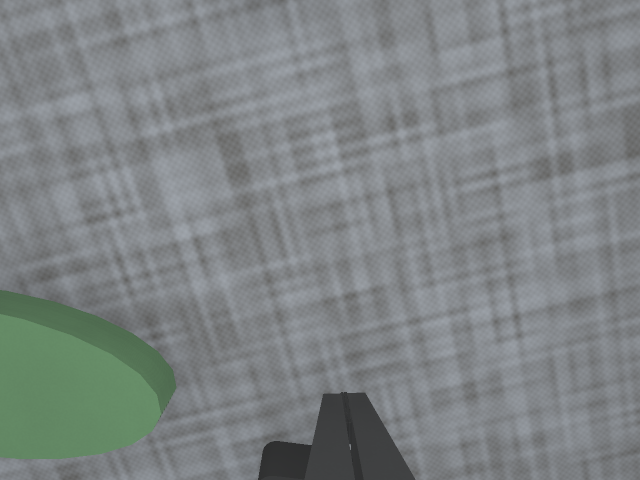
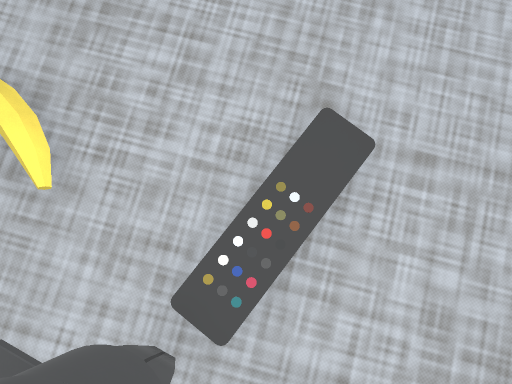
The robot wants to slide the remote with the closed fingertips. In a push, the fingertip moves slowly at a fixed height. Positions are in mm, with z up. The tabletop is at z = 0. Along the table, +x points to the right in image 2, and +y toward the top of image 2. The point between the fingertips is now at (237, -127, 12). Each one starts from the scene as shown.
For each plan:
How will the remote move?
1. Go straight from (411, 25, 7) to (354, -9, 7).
It slides, and turns counterclockwise by about 10° (seen from above).
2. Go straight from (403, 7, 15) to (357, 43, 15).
It slides, and turns counterclockwise by about 20° (seen from above).
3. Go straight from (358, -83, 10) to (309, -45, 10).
It slides, and turns clockwise by about 15° (seen from above).
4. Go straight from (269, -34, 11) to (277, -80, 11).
It slides, and turns counterclockwise by about 15° (seen from above).
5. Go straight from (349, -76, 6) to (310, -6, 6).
It slides, and turns counterclockwise by about 20° (seen from above).
